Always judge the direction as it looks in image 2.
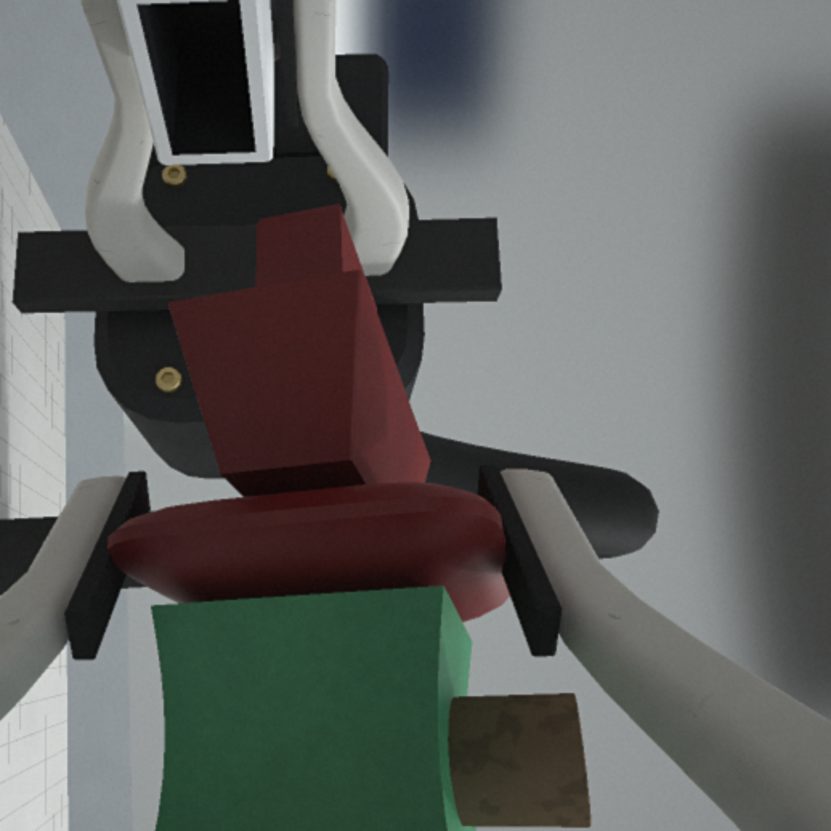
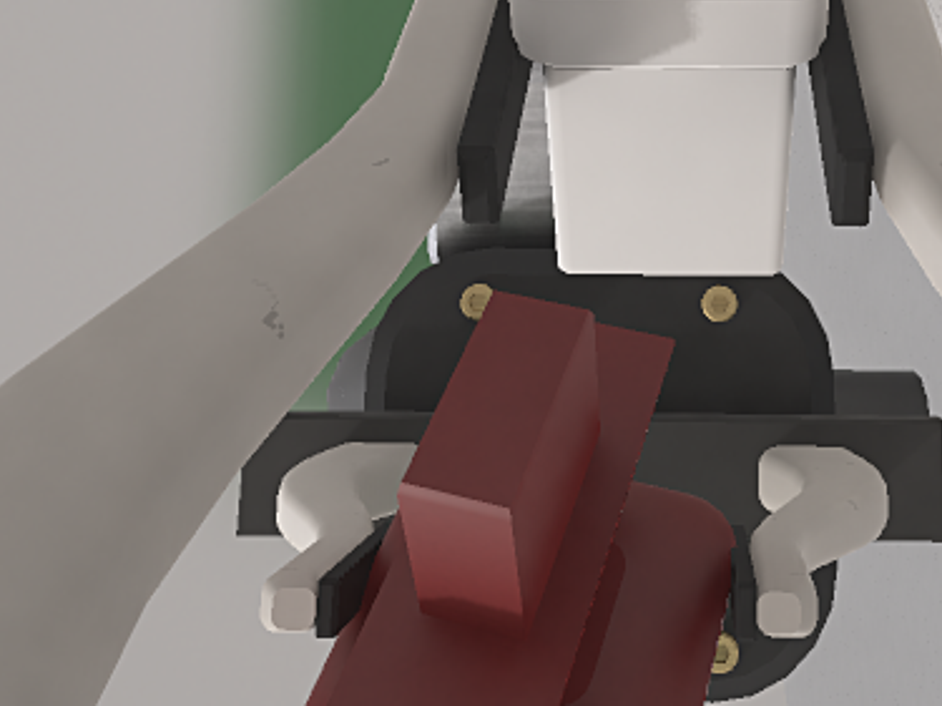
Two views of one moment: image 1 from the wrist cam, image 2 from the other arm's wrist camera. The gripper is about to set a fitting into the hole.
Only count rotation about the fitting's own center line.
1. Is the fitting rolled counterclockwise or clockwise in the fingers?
clockwise
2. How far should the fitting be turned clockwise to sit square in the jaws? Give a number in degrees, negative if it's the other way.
-13.9
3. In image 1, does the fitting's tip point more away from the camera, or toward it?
away
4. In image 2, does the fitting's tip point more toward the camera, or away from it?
toward
